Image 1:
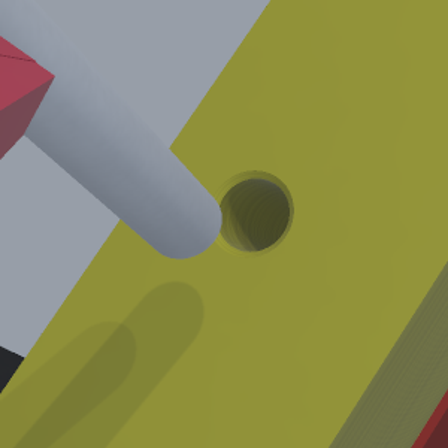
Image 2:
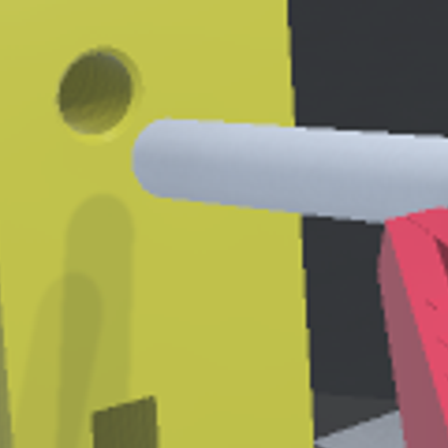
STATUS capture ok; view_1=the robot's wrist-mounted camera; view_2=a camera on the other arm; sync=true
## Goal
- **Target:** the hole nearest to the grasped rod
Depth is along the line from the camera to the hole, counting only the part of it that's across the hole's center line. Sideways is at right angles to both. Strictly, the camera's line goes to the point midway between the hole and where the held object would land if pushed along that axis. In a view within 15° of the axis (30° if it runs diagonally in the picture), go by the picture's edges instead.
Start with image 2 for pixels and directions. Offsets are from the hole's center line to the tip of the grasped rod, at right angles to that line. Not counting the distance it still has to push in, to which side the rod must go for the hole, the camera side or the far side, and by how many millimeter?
To the camera side, 1.6 mm.
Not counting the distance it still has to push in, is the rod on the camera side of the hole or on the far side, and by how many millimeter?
On the far side, 1.6 mm.
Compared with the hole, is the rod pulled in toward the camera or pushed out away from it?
Pushed out
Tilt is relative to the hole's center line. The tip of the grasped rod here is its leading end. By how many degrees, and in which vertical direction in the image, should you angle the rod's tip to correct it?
9° up
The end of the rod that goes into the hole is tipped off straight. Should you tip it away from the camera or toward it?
toward
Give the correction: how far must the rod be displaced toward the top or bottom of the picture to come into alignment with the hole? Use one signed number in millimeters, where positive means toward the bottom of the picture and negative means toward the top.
-2.4 mm
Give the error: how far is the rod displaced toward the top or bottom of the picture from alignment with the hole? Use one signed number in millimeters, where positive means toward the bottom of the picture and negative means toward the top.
+2.4 mm
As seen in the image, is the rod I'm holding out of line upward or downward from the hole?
downward
